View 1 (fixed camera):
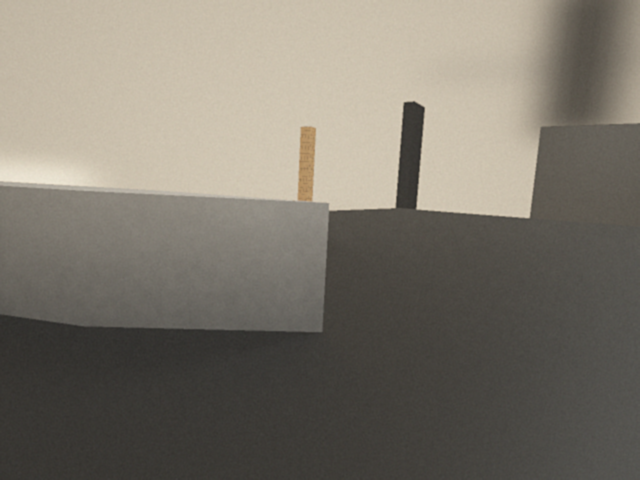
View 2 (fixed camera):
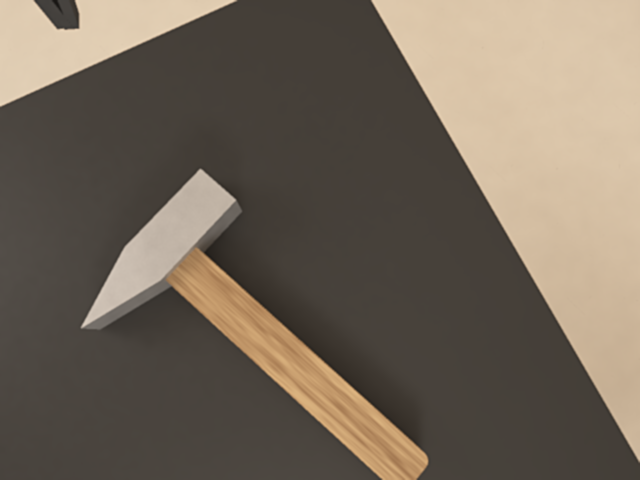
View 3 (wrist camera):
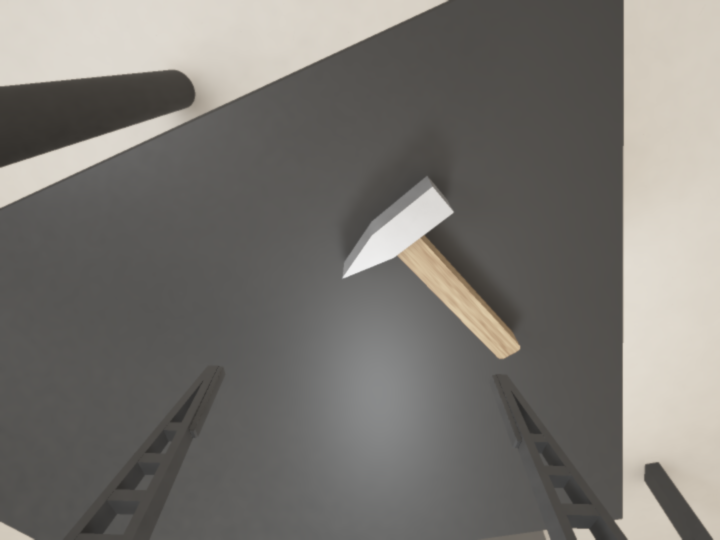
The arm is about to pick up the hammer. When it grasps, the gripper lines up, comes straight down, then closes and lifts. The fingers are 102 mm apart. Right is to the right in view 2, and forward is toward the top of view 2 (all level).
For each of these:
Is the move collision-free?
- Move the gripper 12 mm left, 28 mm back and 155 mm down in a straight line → Yes
